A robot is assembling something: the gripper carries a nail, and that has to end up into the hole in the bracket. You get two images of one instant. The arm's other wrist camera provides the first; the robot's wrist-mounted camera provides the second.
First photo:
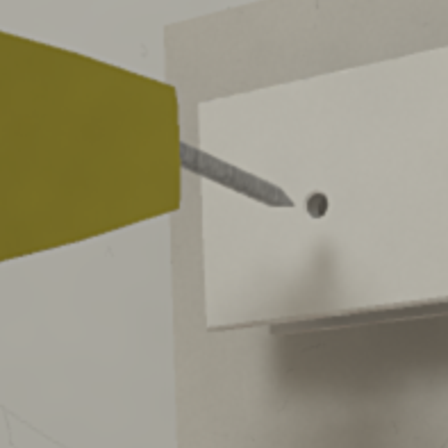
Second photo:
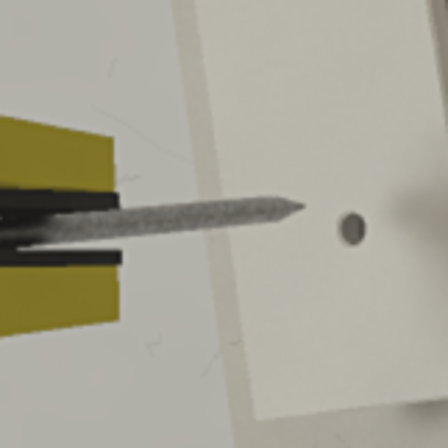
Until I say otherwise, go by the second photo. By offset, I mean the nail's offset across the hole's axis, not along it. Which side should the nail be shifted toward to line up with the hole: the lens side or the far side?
the far side
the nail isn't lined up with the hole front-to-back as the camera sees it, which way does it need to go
back, away from the camera
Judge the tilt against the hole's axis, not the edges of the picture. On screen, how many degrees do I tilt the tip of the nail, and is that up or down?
2°, down
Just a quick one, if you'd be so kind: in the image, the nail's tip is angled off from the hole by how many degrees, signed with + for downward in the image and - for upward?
-2°
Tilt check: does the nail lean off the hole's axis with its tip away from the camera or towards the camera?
towards
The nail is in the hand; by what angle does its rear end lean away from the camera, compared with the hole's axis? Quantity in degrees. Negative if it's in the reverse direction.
9
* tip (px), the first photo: [293, 205]
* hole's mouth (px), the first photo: [315, 205]
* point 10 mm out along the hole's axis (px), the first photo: [275, 197]
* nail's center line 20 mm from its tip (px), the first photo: [200, 163]
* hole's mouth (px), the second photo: [351, 228]
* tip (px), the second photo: [304, 206]
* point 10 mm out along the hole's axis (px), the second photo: [296, 232]
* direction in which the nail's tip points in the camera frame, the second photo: [0.72, -0.04, 0.70]
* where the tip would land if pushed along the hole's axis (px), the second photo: [358, 204]
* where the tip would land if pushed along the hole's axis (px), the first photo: [332, 213]
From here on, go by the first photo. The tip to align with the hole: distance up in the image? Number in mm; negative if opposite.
0.6
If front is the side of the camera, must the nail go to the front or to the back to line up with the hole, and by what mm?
To the back, 2.9 mm.
